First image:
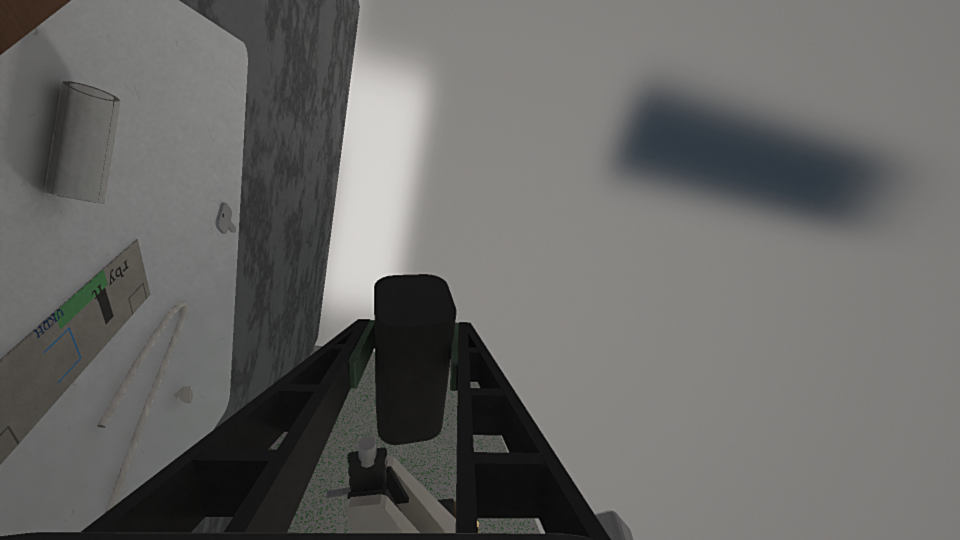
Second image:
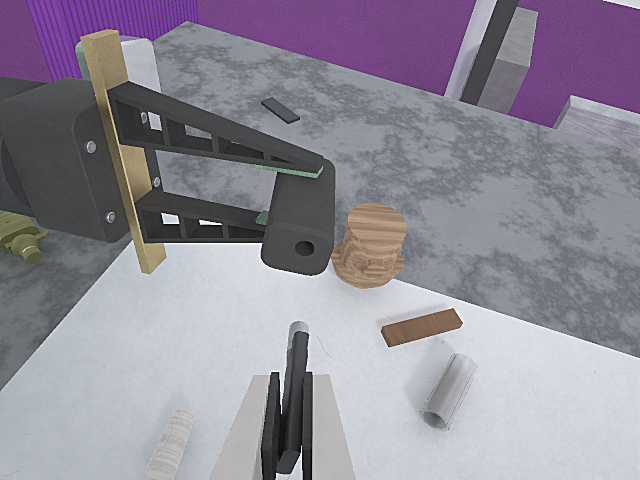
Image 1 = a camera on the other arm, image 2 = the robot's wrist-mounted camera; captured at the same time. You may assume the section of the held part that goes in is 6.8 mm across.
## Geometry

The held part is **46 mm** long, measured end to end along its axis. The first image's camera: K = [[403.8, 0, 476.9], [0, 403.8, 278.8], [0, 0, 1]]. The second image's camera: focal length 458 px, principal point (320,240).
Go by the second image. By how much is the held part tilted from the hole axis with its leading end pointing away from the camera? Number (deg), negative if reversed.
0

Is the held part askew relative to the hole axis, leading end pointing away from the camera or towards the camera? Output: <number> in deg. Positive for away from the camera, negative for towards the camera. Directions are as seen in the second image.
0
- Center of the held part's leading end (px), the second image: (299,327)
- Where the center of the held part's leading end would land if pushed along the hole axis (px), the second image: (303,284)
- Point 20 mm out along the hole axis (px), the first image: (413,442)
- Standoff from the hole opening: 20.9 mm
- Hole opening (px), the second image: (304,248)
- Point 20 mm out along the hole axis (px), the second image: (301,288)

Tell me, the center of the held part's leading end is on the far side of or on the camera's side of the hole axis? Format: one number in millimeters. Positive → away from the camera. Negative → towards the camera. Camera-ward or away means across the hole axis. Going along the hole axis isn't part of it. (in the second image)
+17.8
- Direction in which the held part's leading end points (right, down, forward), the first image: [0.13, -0.83, -0.54]
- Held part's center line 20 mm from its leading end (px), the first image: (367,472)
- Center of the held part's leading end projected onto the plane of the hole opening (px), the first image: (366,407)
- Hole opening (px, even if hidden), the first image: (415,409)
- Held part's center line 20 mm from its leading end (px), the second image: (294,377)
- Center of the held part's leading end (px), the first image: (367,442)
